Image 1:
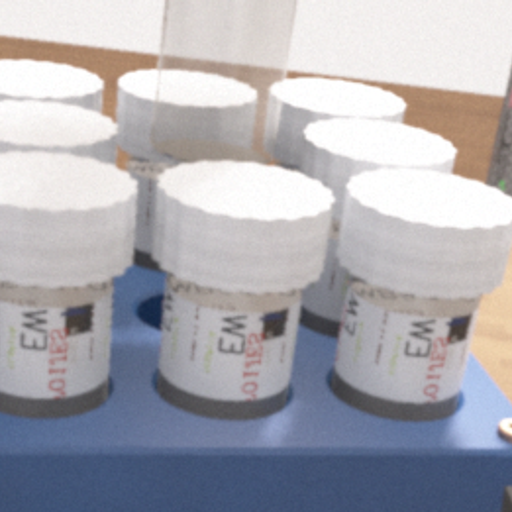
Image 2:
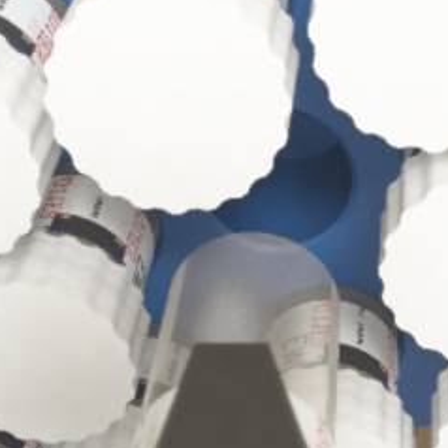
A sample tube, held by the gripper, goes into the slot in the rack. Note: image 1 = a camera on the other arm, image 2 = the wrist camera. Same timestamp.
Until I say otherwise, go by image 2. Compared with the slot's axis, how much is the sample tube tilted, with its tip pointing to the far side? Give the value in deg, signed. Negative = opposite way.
3
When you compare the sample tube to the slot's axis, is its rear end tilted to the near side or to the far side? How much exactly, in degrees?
Near side, 3°
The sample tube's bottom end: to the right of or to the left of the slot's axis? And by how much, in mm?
0.0 mm
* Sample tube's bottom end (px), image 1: (211, 153)
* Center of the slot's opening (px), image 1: (195, 311)
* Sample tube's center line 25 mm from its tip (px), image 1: (227, 24)
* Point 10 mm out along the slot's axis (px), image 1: (199, 268)
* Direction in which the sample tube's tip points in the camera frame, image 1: [-0.13, 0.87, 0.47]
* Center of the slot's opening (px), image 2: (274, 183)
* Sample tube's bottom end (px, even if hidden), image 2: (254, 304)
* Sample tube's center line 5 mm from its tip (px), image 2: (251, 323)
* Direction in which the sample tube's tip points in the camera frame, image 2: [0.09, -0.66, 0.75]
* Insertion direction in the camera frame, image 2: [0.11, -0.69, 0.72]
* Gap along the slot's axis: 34.8 mm
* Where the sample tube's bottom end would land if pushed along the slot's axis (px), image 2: (274, 182)
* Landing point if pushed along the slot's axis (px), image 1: (195, 311)
